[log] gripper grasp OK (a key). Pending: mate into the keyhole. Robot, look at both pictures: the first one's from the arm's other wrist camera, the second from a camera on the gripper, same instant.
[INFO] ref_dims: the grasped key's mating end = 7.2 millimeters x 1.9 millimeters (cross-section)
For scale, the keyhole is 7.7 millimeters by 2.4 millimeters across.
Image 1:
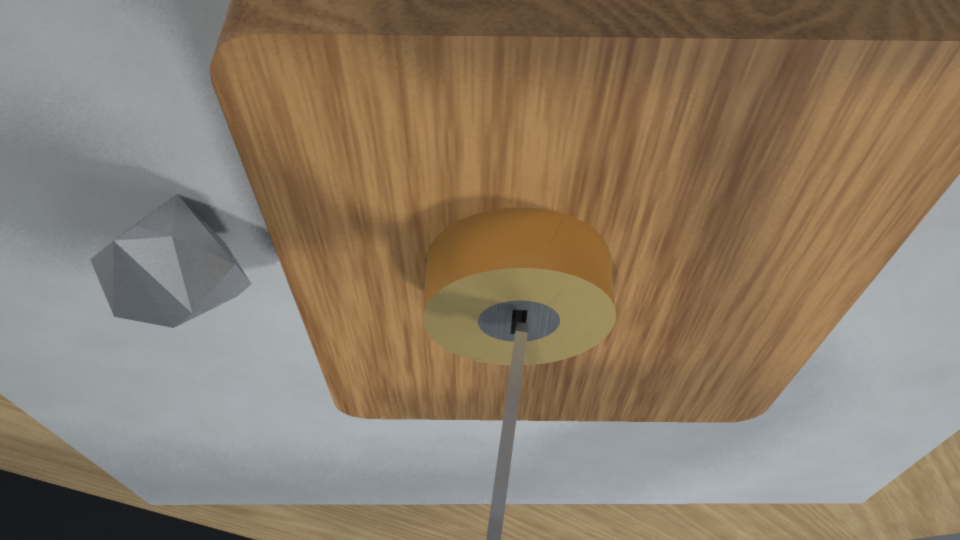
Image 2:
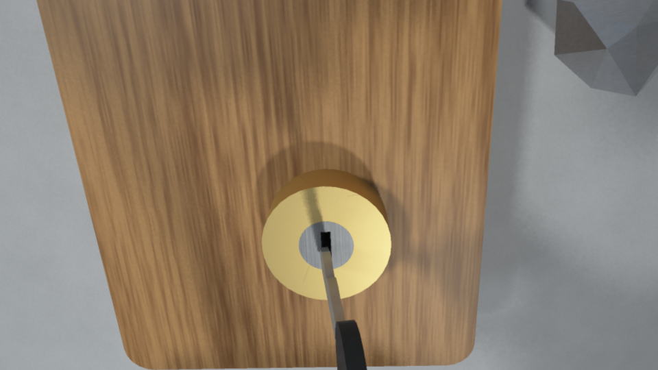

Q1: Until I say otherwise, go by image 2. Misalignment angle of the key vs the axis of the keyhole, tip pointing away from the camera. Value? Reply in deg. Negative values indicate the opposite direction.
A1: 2
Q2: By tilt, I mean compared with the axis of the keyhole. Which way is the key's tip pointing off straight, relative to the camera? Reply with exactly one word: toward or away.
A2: away
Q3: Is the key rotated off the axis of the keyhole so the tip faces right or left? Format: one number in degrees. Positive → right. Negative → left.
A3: -8
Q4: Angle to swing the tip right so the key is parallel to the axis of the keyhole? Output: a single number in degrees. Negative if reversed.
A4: 8
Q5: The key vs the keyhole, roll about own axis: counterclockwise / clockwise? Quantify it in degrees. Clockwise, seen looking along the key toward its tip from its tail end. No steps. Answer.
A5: 0°
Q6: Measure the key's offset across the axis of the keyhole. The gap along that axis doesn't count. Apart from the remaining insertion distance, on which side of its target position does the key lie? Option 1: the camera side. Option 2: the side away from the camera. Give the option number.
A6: 2
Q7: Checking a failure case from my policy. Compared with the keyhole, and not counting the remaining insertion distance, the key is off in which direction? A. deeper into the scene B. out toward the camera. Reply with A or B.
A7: A
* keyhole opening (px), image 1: (518, 321)
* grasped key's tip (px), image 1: (522, 326)
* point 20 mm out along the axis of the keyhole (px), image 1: (521, 441)
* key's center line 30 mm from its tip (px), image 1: (496, 516)
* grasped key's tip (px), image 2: (324, 251)
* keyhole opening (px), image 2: (326, 246)
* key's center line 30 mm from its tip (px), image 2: (340, 331)
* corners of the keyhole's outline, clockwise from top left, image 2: (320, 231), (330, 231), (331, 259), (322, 260)
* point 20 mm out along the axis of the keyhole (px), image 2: (322, 295)
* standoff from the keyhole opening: 1.2 mm
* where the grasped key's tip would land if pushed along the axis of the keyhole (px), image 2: (324, 248)
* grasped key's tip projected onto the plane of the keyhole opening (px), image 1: (522, 319)
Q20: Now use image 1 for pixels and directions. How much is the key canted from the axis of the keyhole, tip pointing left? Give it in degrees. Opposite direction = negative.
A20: -8
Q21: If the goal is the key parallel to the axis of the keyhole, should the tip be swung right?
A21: no
